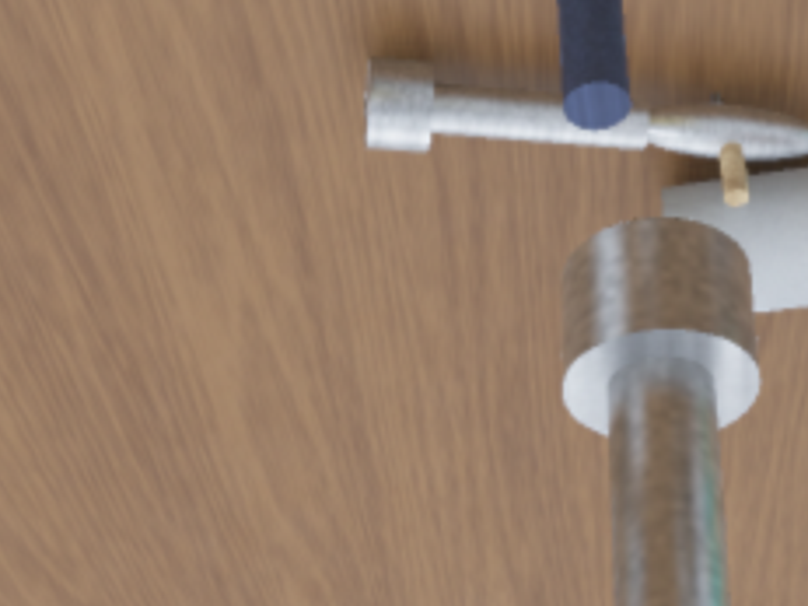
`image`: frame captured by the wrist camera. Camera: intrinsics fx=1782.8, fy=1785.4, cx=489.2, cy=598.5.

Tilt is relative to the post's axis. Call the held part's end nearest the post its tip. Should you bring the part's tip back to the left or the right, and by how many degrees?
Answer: The left, 2°

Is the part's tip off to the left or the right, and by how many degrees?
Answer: The right, 2°

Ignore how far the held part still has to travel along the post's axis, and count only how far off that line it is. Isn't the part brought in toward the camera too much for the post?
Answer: Yes

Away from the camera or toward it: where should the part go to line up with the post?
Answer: Away from it

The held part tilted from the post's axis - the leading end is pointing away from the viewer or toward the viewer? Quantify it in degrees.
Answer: 0°

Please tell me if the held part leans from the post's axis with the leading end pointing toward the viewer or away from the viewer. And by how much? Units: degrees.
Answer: 0°
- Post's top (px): [596, 106]
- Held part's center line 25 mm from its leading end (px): [670, 582]
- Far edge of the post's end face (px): [599, 130]
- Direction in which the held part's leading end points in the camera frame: [0.00, -0.88, 0.47]
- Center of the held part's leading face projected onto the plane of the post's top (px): [639, 92]
